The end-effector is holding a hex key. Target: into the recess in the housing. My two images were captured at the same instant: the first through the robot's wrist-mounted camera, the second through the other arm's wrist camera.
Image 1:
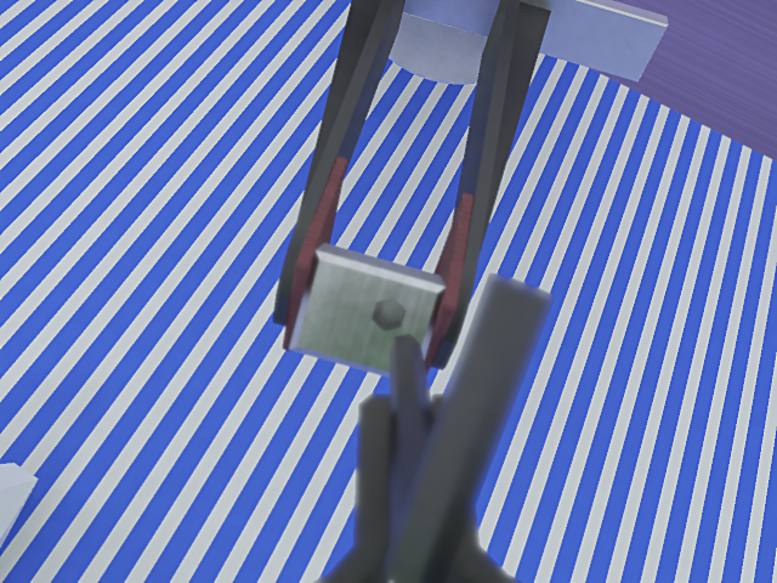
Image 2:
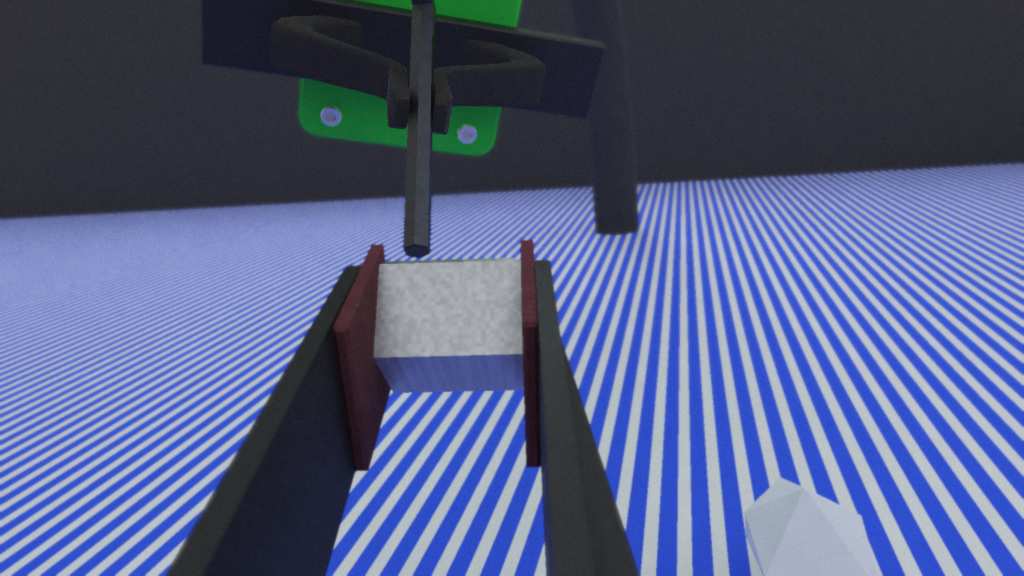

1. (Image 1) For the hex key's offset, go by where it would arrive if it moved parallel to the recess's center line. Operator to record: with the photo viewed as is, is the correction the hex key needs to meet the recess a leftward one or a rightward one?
Leftward
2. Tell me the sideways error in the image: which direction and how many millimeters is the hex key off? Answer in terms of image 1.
Right, 2.5 mm
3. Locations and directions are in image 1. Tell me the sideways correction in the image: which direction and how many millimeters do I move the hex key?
Left, 2.5 mm
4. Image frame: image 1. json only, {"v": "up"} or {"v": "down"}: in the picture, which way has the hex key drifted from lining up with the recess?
{"v": "down"}
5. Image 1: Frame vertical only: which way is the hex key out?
Toward the bottom
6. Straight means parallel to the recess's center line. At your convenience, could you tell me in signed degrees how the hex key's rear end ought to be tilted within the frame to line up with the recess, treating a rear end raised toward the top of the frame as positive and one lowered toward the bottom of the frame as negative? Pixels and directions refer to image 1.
+2°
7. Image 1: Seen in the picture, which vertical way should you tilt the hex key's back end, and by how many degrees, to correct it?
Up, 2°
